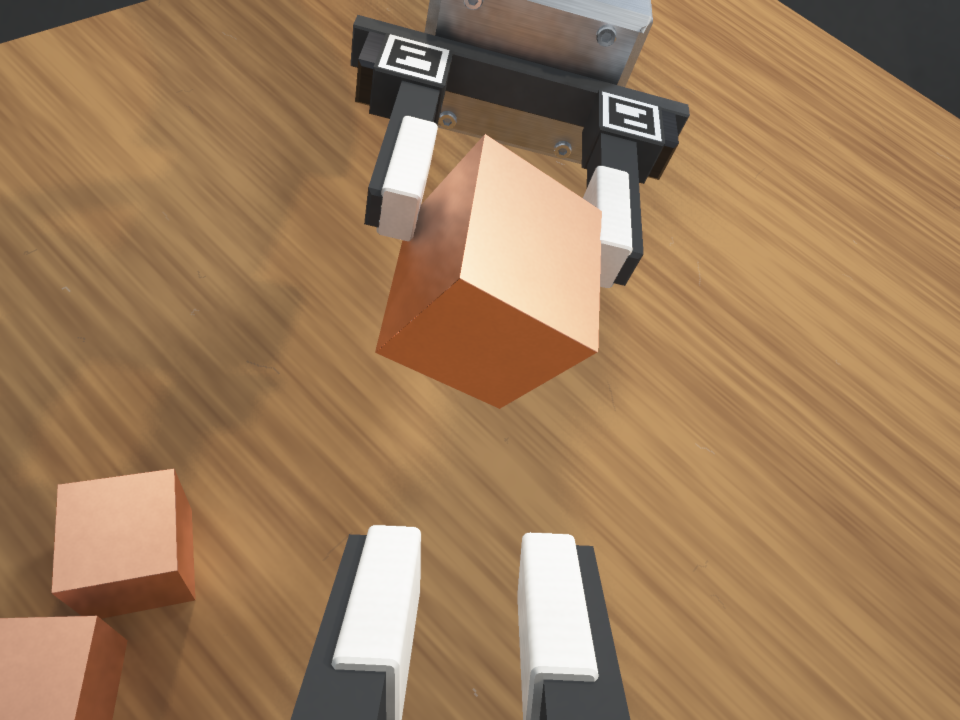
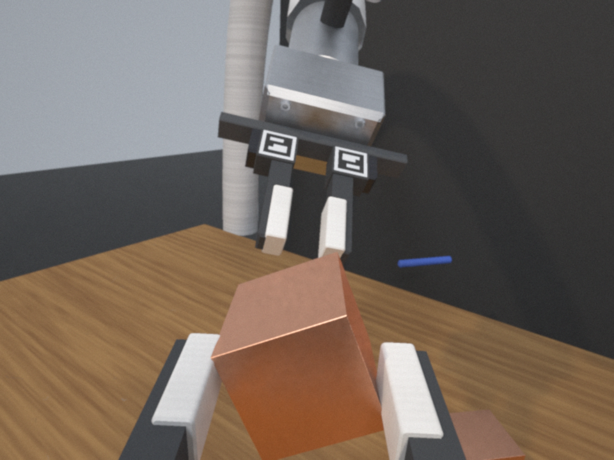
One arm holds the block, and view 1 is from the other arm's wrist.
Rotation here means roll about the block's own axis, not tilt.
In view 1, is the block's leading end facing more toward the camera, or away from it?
Toward
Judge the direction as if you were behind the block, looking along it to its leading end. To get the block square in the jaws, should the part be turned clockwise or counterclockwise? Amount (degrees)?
Clockwise, 23 deg
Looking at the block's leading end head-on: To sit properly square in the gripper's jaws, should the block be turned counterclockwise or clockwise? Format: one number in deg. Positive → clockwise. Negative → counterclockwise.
-23
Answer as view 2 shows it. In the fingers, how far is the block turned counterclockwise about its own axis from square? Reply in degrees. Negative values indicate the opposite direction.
23
